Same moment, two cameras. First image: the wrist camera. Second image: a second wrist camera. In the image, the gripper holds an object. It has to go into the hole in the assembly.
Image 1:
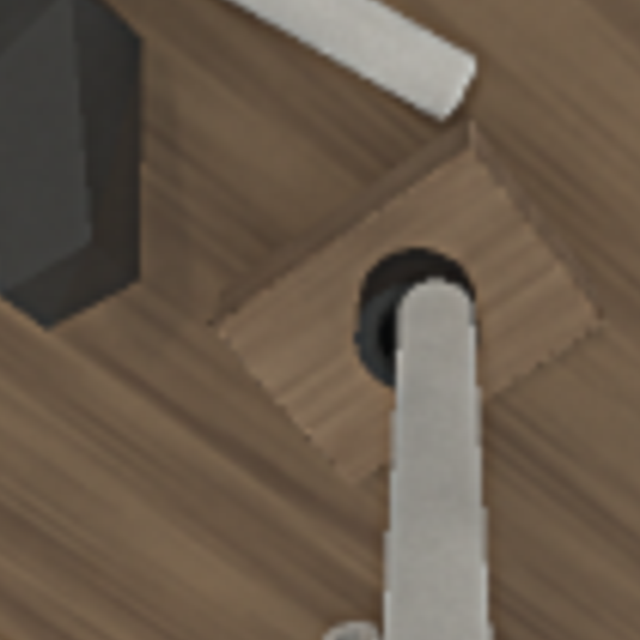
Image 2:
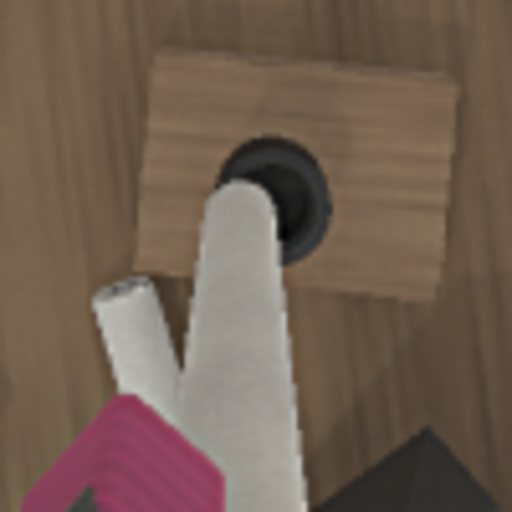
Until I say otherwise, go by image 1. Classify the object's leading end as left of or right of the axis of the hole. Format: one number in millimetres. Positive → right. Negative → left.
+3
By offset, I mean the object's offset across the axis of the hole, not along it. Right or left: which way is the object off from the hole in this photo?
It's off to the right.
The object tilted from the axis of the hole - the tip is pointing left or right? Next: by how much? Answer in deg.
0°
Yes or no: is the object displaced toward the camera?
Yes
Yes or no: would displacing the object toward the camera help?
No
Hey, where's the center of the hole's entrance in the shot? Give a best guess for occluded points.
(416, 339)
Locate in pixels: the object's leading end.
(436, 314)
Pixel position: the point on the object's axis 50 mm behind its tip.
(436, 493)
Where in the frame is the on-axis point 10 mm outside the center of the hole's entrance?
(415, 370)
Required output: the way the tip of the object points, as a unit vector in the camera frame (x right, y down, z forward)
[0.00, -0.41, 0.91]
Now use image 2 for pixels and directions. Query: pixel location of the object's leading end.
(239, 216)
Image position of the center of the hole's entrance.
(272, 208)
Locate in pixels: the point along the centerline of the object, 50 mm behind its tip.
(238, 310)
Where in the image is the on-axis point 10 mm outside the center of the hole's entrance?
(274, 222)
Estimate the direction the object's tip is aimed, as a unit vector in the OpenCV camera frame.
[0.02, -0.01, 1.00]
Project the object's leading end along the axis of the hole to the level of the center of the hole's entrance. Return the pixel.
(239, 216)
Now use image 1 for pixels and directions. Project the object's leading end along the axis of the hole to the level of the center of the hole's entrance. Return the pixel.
(436, 313)
